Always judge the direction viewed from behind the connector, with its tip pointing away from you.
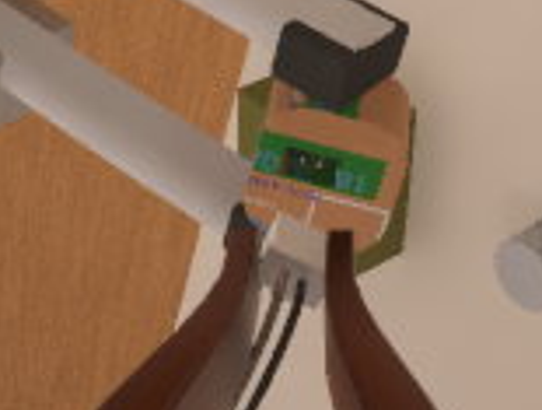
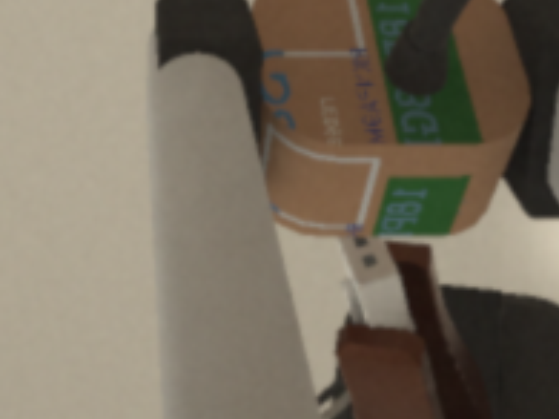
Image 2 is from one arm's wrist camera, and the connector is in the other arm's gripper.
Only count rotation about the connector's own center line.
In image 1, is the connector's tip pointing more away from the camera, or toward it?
Away
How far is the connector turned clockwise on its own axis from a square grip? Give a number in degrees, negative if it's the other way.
28.3
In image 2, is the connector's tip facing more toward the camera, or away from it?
Toward
